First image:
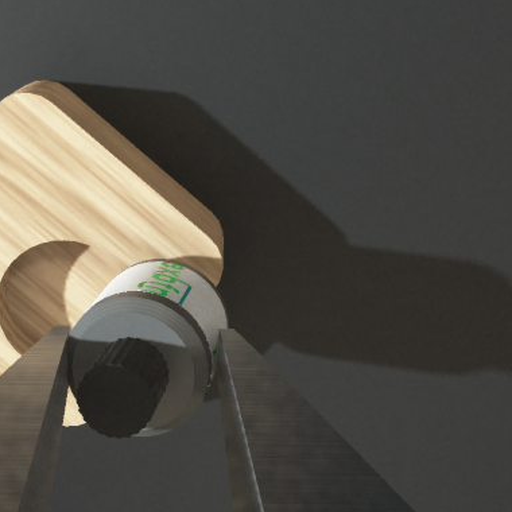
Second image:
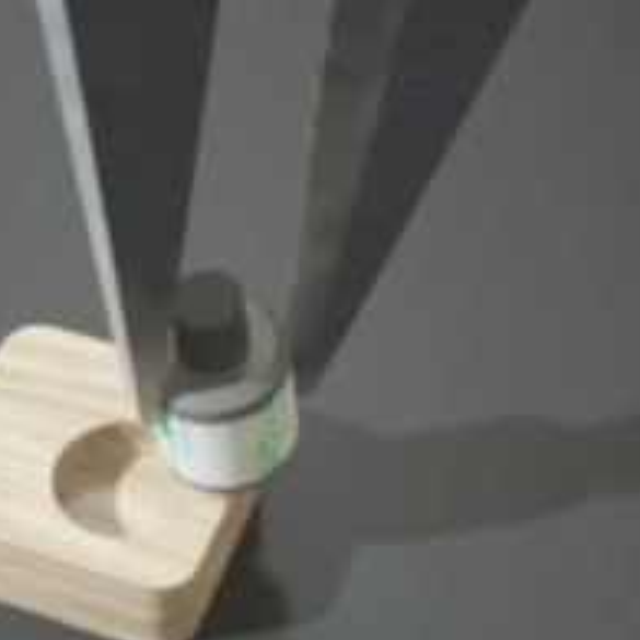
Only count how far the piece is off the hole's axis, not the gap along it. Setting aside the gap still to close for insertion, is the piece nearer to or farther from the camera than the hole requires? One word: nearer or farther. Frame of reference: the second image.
farther

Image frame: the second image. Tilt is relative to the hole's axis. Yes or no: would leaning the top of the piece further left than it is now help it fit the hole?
no

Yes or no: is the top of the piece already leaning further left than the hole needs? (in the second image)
yes

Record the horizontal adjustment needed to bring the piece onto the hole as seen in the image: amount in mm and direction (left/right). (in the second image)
18.8 mm left

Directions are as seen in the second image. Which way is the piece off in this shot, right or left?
It's off to the right.

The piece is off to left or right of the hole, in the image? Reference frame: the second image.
Right

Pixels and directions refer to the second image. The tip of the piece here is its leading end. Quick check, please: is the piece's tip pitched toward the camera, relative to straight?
No

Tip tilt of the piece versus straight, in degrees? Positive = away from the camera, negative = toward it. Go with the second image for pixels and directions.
+2°
